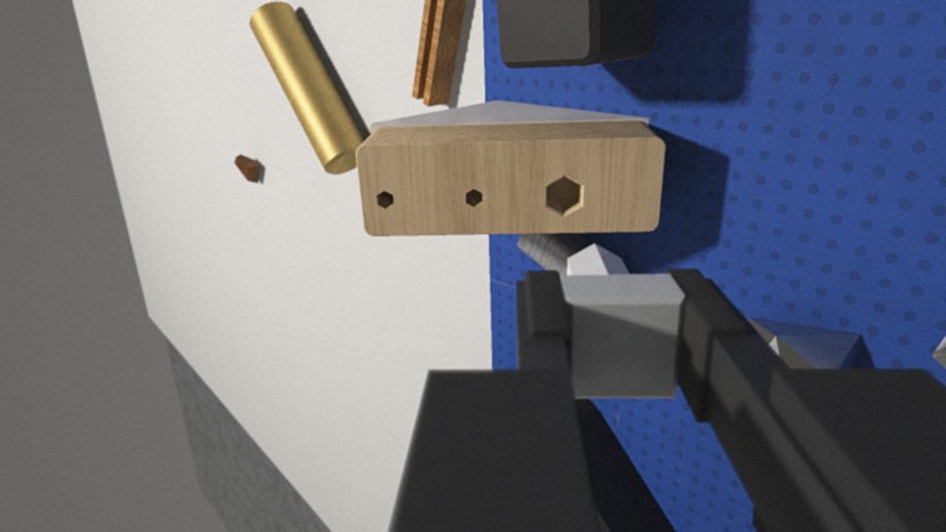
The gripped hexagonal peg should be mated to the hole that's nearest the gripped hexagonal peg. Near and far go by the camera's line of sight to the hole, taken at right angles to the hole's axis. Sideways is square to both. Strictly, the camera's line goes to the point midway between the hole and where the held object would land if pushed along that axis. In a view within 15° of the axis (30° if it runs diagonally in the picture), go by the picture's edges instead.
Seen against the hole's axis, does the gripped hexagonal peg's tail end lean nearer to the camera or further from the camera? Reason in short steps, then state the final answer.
If it were straight, the gripped hexagonal peg would be seen about 25° from end-on
It's seen about 21° from end-on
Its tail end leans 25 - 21 = 4° nearer to the camera, so its tip points further from the camera
So: nearer
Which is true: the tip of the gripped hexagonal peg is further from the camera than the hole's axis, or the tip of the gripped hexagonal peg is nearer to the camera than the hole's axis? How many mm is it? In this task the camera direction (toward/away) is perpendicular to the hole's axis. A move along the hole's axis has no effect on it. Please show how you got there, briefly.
Tip at [593, 272], hole at [564, 196]
Gap along the axis ≈ 88.6 mm
Pushed straight in, it lands at [560, 172]
Its miss has a component of 24.1 px nearer to the camera
Scale that way ≈ 2.67 px/mm
Offset = 24.1 / 2.67 = 9.0 mm
So: 9.0 mm nearer
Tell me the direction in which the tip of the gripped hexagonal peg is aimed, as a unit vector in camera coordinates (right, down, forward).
[0.05, -0.33, 0.94]
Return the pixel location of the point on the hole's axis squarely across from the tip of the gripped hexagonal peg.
[598, 307]
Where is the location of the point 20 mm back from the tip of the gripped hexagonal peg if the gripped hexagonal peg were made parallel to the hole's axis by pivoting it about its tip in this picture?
[607, 313]
